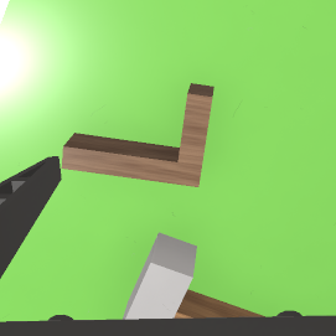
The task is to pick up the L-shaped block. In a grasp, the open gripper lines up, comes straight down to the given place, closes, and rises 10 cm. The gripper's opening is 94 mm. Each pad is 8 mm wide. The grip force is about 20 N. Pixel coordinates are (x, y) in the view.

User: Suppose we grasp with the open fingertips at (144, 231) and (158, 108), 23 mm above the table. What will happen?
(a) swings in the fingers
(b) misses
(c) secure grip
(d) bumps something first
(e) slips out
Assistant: b
